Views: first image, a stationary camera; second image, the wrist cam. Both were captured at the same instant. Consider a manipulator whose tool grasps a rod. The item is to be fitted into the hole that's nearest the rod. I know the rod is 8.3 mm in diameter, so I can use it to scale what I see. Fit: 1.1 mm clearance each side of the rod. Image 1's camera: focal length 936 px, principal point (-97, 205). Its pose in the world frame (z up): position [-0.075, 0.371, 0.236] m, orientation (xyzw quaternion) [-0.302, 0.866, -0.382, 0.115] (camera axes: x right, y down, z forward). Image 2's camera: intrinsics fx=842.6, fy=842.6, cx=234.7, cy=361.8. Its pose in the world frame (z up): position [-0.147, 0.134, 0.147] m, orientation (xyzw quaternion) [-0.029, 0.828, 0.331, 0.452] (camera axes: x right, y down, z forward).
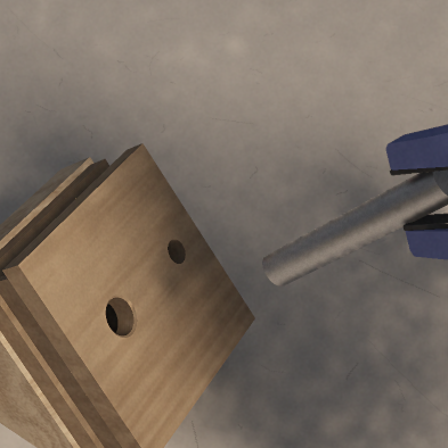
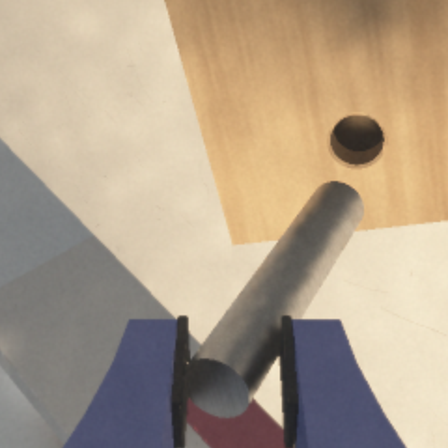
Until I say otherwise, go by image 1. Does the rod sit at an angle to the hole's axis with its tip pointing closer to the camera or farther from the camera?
Farther

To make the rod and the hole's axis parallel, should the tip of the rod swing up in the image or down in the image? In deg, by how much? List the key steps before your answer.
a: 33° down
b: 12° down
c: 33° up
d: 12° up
Tip at (275, 270)
30 mm back along its center line: (382, 215)
If it were straight, that would be at (396, 242)
The difference has a component of 30.1 px up in the image
At about 4.73 px/mm, that's 30.1 / 4.73 = 6.4 mm
Its rear end leans asin(6.4 / 30) = 12° that way, so its tip points down in the image
=> d

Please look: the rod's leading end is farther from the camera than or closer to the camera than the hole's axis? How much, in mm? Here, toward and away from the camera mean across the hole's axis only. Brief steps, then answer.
Image 1: tip at (275, 270), hole at (121, 316)
Image 2: tip at (337, 206), hole at (356, 141)
Let g be the gap along the axis, d the offset away from image 1's camera, and s the offset downward in image 1
s ≈ -2.8 mm
In image 1 it looks 37.6 mm out along the axis: 0.73 g + 0.69 d + 0.01 s = 37.6
In image 2 it looks 9.7 mm out along the axis: 0.43 g - 0.89 d + 0.15 s = 9.7
Solving: g = 42.8 mm, d = 9.3 mm
=> Farther, 9.3 mm
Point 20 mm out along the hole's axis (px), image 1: (178, 303)
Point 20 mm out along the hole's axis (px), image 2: (348, 190)
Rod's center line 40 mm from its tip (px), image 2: (234, 360)
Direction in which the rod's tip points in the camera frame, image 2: [0.39, -0.58, 0.72]
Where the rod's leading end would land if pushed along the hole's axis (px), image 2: (358, 93)
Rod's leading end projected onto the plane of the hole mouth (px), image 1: (141, 300)

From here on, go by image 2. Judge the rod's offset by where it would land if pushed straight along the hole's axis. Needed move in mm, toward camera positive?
-9.6 mm

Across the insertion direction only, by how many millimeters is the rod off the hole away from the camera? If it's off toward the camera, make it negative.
-9.6 mm
